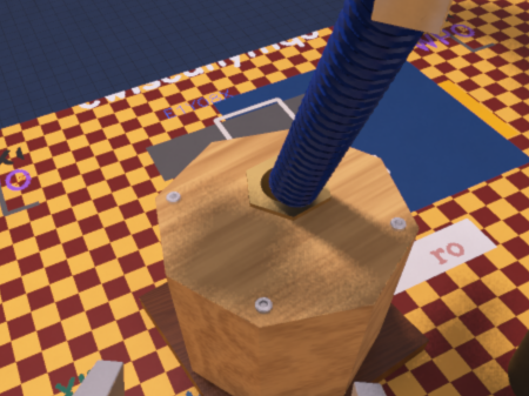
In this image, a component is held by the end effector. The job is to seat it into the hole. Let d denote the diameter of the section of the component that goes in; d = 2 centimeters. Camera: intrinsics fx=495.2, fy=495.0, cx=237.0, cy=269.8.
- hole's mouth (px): [287, 183]
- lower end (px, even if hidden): [293, 185]
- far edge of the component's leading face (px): [296, 165]
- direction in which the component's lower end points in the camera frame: [-0.16, 0.33, 0.93]
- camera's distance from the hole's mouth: 19.7 cm
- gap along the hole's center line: 3.9 mm
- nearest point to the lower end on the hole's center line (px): [287, 175]
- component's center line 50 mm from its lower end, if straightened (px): [301, 62]
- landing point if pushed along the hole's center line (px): [293, 192]
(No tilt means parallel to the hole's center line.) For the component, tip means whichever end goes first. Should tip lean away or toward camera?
toward
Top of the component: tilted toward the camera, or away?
Toward
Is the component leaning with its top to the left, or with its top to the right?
Top to the right
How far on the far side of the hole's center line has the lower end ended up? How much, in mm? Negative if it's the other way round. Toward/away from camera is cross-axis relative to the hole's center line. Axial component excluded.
-5.1
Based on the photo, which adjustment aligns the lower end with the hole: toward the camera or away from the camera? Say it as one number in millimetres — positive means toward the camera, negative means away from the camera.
-5.1
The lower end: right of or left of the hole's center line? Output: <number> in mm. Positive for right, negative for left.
2.5
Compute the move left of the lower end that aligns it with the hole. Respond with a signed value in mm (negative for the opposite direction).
2.5
